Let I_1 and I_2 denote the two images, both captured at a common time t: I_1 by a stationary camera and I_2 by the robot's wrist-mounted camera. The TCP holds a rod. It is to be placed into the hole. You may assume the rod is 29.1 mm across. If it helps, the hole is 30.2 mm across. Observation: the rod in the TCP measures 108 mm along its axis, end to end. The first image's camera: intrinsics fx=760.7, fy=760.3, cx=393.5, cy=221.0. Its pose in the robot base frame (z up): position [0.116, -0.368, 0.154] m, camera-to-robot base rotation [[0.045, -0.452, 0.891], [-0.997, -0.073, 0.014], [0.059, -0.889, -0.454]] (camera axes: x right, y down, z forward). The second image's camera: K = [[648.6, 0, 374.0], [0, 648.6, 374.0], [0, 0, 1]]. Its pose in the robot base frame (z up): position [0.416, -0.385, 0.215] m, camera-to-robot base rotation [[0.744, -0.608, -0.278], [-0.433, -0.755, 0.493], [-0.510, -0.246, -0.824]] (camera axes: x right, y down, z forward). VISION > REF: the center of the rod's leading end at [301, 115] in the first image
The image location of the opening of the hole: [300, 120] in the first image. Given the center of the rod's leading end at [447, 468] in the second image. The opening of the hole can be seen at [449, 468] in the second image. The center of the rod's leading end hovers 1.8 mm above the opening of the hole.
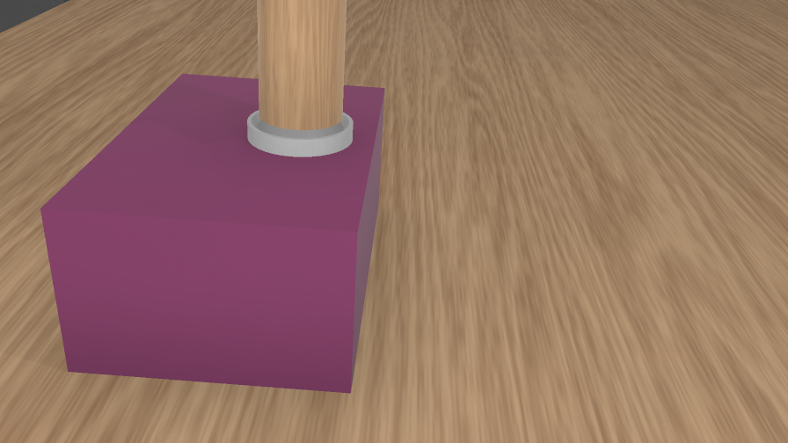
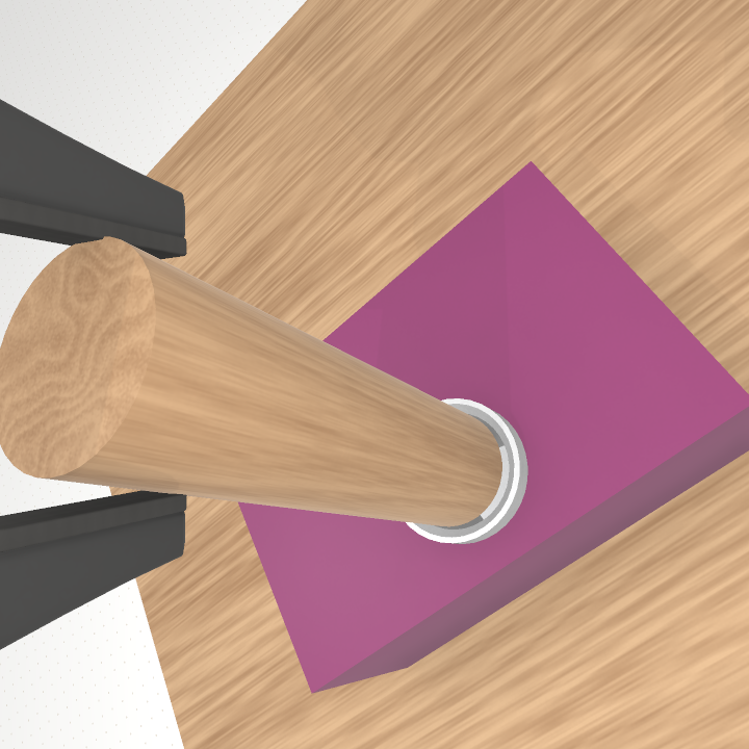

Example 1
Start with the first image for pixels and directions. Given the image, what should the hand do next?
It's lined up and straight, so push it straight in.
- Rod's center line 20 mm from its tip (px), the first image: [301, 59]
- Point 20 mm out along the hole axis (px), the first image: [300, 65]
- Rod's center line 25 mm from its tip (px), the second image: [401, 453]
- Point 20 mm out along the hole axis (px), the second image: [414, 457]
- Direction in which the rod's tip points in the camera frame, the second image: [0.50, 0.24, 0.83]
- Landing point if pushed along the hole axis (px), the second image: [450, 468]
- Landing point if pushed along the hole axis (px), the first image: [301, 120]

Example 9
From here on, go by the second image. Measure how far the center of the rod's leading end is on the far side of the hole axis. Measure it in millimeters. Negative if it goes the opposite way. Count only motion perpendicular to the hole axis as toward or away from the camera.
-0.2

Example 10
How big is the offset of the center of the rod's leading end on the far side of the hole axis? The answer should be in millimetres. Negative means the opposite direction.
-0.2
